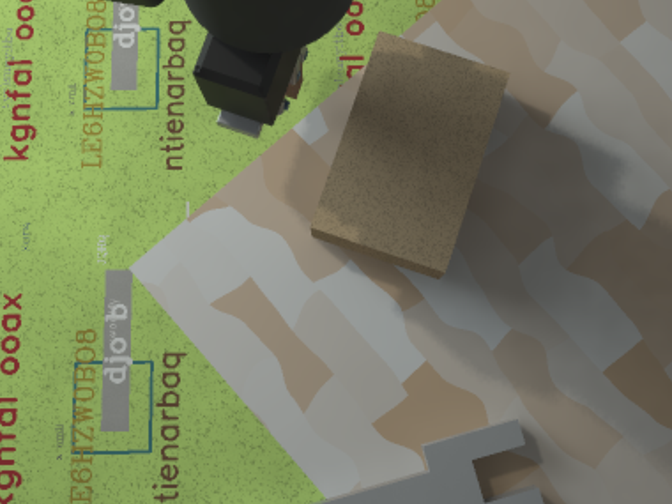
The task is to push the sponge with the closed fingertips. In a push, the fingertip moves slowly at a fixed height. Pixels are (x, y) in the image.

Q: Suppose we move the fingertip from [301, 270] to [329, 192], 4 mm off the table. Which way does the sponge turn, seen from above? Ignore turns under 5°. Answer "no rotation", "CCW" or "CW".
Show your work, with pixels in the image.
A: In the image, it goes mostly up.
The center of mass is at [409, 156]. Projected to the push's height, it's at [407, 161].
The push's line passes left of the center of mass.
Pushing up, left of the center of mass, turns it clockwise.
Answer: CW
